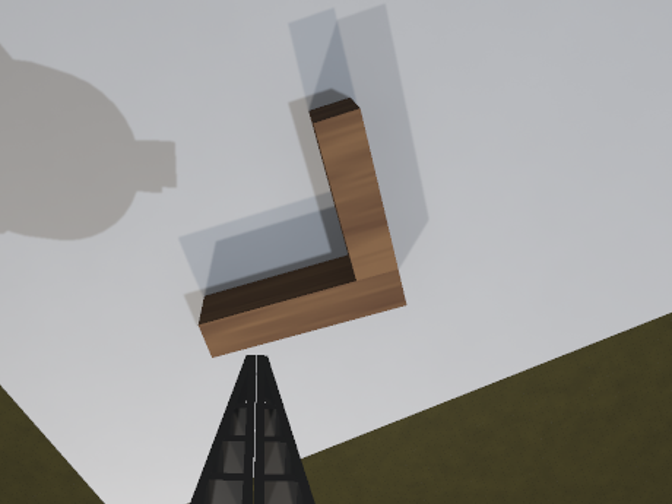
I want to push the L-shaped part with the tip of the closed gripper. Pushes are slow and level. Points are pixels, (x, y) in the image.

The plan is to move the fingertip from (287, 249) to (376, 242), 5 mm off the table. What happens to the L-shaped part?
It slides along with almost no turn.
